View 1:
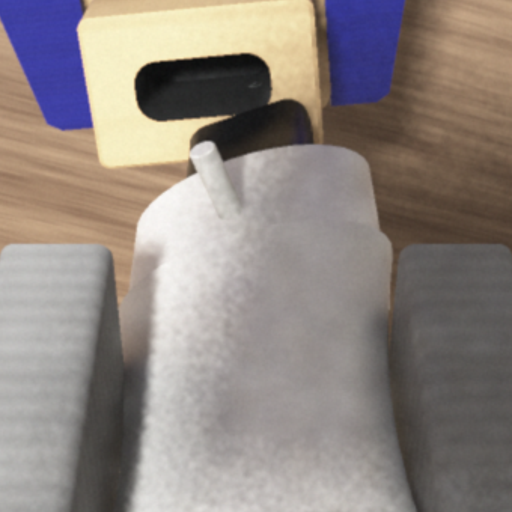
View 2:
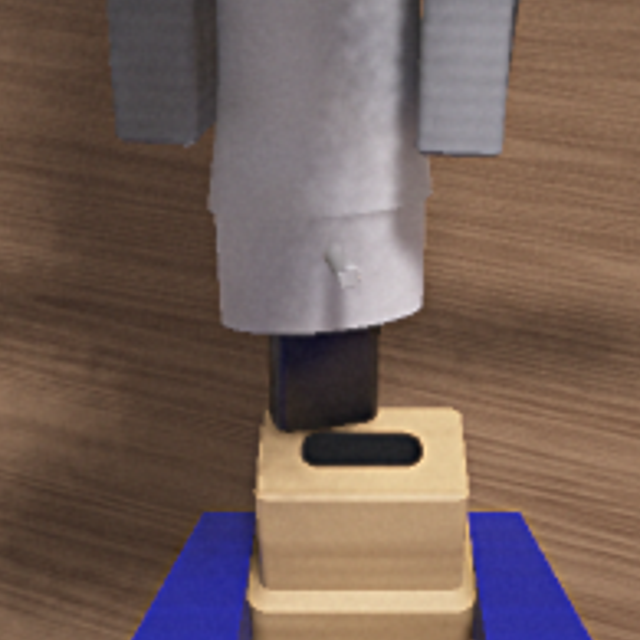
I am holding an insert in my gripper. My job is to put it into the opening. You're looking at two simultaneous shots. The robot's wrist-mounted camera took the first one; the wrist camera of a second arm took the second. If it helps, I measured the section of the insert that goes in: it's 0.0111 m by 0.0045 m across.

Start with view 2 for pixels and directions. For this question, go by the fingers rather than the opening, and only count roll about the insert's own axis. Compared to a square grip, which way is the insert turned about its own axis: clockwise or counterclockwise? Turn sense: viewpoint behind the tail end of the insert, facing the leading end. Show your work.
Across its leading end, its midline runs from (274, 424) to (373, 411)
Square in the fingers, that would run from (273, 415) to (375, 420)
So it's rolled about 21° counterclockwise
Answer: Counterclockwise

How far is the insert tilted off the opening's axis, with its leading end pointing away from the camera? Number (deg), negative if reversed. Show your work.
Leading end at (324, 417)
30 mm back along its center line: (321, 128)
If it were straight, that would be at (317, 147)
The difference has a component of 23.2 px away from the camera
At about 4.98 px/mm, that's 23.2 / 4.98 = 4.7 mm
Its tail end leans asin(4.7 / 30) = 9° that way, so its leading end points toward the camera
Answer: -9

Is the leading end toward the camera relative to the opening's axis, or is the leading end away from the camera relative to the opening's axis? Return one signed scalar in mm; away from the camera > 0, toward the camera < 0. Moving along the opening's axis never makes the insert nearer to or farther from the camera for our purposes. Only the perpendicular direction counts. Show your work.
View 2: leading end at (324, 417), opening at (361, 449)
View 1: leading end at (250, 132), opening at (203, 87)
Let g be the gap along the axis, d the offset away from view 2's camera, and s the offset to the right in view 2
s ≈ -3.8 mm
In view 2 it looks 3.3 mm out along the axis: 0.77 g + 0.64 d + 0.01 s = 3.3
In view 1 it looks 3.3 mm out along the axis: 0.31 g + 0.92 d + 0.25 s = 3.3
Solving: g = 0.7 mm, d = 4.4 mm
Answer: 4.4

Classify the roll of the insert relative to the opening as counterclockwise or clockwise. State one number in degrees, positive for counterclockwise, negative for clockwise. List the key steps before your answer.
Across its leading end, its midline runs from (274, 424) to (373, 411)
Matched to the opening, that would run from (273, 417) to (375, 418)
So it's rolled about 15° counterclockwise
Answer: 15

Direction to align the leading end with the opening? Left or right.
Right

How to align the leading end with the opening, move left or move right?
Right
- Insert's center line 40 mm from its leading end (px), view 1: (253, 446)
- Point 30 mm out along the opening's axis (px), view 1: (184, 228)
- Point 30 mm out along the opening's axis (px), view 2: (361, 178)
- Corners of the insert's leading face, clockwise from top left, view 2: (269, 414), (368, 401), (379, 421), (278, 434)
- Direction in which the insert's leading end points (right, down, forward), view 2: [-0.01, 0.86, 0.51]
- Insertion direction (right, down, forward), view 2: [0.00, 0.77, 0.64]
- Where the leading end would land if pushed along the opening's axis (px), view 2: (324, 422)
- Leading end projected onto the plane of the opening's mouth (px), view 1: (250, 129)

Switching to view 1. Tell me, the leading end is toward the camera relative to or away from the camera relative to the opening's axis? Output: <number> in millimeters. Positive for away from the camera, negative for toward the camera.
3.6

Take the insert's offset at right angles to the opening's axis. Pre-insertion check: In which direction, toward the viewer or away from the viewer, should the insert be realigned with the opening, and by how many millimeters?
Toward the viewer, 3.6 mm
